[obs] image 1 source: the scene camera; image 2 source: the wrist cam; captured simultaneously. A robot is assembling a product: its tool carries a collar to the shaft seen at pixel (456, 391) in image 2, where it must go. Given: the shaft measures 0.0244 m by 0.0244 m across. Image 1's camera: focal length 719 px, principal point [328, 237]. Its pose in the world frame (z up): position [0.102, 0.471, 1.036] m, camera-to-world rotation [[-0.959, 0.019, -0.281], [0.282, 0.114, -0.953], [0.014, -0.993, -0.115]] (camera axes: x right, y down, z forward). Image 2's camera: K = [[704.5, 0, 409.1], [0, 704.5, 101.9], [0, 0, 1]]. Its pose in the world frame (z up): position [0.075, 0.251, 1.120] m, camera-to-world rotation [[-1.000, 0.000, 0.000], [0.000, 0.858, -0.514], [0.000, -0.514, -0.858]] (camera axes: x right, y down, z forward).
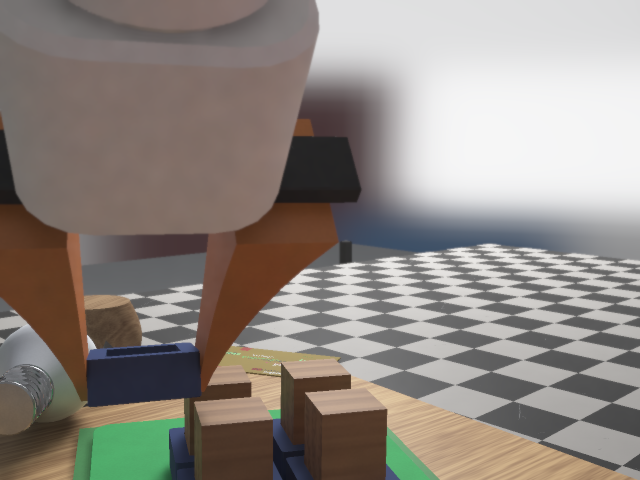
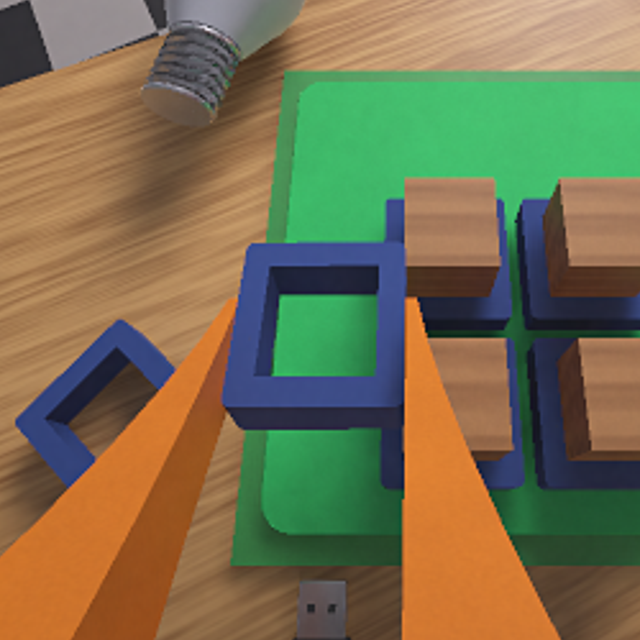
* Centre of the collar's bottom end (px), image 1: [144, 393]
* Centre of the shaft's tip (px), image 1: [232, 410]
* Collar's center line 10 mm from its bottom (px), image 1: [143, 365]
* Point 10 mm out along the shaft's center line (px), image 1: [232, 383]
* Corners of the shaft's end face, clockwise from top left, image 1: [194, 401], [259, 396], [273, 419], [201, 426]
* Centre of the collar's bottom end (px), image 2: [327, 345]
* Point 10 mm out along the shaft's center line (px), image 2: [459, 384]
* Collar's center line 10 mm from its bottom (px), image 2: [322, 328]
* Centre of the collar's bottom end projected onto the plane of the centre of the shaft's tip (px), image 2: [329, 350]
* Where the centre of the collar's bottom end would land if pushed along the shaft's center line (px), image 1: [144, 408]
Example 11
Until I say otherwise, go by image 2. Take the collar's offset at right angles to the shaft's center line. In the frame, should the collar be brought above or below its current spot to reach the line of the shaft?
Below
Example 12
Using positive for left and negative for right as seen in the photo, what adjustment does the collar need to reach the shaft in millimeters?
-30.0 mm
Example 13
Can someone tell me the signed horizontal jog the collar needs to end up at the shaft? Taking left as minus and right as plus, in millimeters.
+30.0 mm
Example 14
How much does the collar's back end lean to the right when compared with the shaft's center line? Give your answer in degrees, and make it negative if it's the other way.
-0.8
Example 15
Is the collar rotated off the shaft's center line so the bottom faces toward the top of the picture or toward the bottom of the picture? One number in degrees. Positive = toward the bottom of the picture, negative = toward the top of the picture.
9.7
